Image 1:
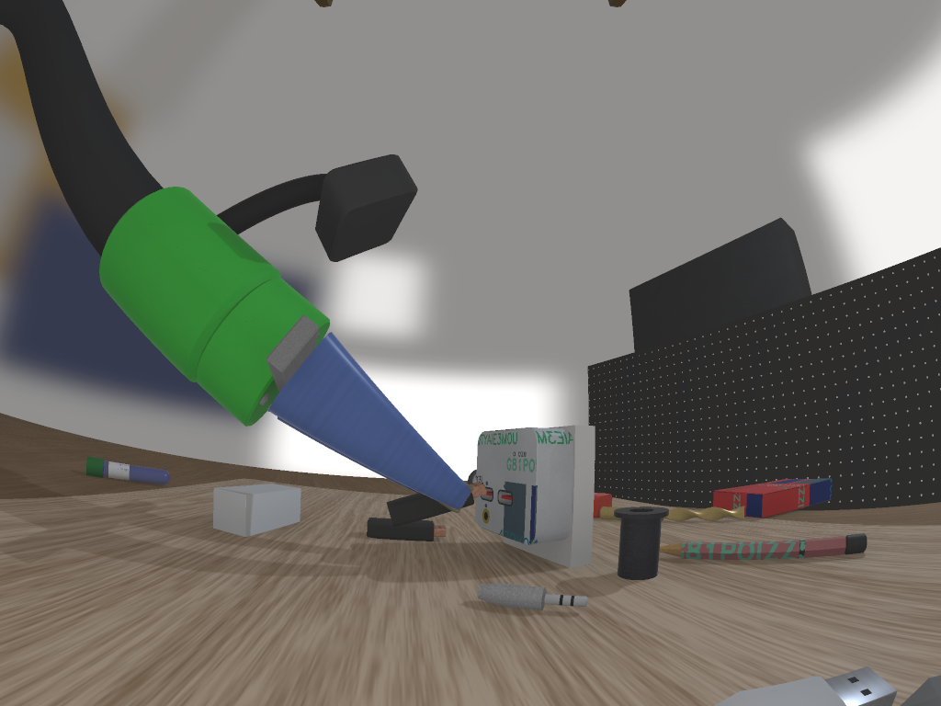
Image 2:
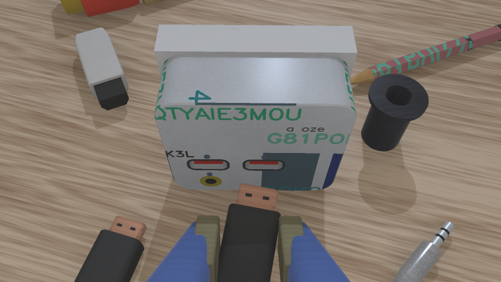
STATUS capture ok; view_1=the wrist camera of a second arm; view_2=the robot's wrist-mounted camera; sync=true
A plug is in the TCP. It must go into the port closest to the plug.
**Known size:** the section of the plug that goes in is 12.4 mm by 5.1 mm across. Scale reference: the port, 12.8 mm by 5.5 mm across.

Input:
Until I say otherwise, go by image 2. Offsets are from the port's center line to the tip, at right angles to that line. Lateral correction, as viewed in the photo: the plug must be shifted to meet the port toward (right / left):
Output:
Right

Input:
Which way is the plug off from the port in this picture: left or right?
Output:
left

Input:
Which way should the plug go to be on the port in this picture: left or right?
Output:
right

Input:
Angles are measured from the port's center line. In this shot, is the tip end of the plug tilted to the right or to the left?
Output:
It's tilted to the right.

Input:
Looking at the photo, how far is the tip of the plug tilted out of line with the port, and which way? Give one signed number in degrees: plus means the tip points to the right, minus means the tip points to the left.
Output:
11°

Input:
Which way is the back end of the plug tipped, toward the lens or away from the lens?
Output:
Away from the lens

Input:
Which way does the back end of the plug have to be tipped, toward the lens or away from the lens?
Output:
Toward the lens

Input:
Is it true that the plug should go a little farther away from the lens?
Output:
Yes

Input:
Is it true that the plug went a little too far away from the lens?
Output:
No
